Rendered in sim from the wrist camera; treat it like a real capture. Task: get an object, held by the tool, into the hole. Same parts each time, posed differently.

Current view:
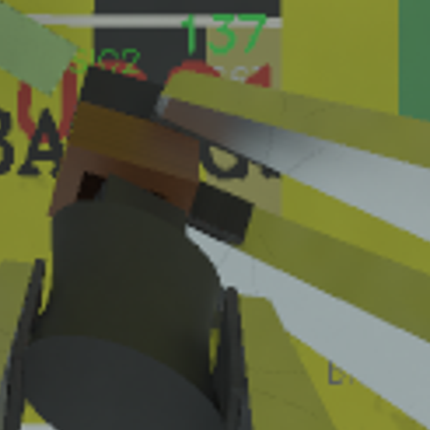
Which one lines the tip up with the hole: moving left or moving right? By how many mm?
left, 2.4 mm

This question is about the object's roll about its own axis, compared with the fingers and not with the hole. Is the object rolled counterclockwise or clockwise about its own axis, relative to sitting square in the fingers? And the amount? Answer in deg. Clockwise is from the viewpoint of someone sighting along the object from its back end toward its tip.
clockwise, 20°

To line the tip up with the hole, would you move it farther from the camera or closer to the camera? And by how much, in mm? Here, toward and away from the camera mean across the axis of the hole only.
farther, 0.4 mm

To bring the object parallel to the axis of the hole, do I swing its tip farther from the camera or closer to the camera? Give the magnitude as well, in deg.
0°

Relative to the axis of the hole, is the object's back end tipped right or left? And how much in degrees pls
0°

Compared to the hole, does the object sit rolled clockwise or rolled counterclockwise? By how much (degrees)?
clockwise, 11°
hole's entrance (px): [122, 199]
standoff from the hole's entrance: 1.4 mm

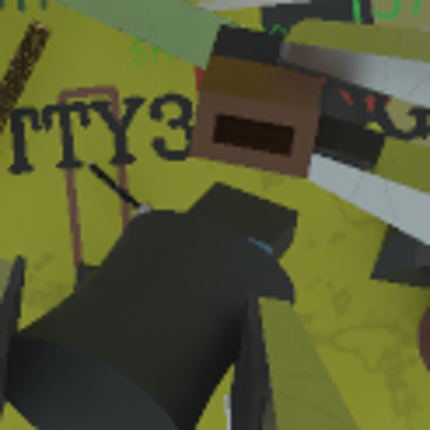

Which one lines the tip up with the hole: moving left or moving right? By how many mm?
left, 2.0 mm

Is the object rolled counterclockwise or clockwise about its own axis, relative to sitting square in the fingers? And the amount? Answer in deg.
0°

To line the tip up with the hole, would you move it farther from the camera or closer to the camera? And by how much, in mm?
farther, 1.3 mm

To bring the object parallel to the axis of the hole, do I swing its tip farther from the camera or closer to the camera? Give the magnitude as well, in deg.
farther, 4°

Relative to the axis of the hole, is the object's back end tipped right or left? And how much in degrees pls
left, 18°

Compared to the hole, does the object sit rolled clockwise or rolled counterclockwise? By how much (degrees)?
clockwise, 1°
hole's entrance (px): [253, 134]
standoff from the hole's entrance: 25.7 mm

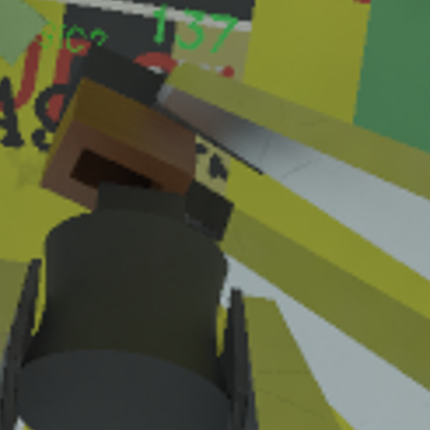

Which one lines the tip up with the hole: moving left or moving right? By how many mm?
left, 3.5 mm

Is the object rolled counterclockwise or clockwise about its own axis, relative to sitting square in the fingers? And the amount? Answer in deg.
0°

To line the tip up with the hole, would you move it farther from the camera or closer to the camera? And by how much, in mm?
closer, 1.3 mm

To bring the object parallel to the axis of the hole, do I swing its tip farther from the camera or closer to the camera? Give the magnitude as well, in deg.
0°

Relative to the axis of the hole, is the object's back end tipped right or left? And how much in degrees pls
0°

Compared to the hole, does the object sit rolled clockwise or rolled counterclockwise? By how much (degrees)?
counterclockwise, 18°
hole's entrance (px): [116, 180]
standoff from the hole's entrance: 2.5 mm

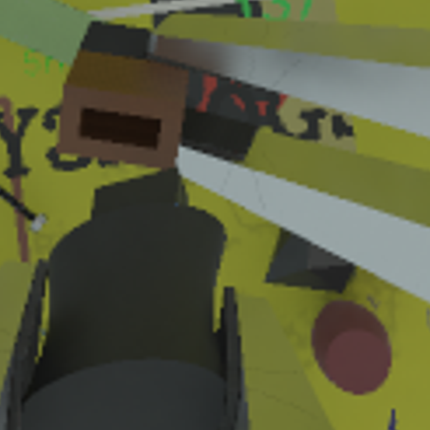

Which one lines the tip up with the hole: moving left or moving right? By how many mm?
left, 4.8 mm

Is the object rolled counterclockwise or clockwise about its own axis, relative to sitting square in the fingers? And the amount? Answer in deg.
counterclockwise, 25°

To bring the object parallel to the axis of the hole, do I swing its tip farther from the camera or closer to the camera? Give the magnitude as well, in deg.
farther, 3°

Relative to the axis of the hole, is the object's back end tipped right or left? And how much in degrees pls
right, 3°

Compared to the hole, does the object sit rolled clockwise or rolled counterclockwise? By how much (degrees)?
counterclockwise, 25°
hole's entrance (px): [119, 128]
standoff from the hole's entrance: 19.4 mm
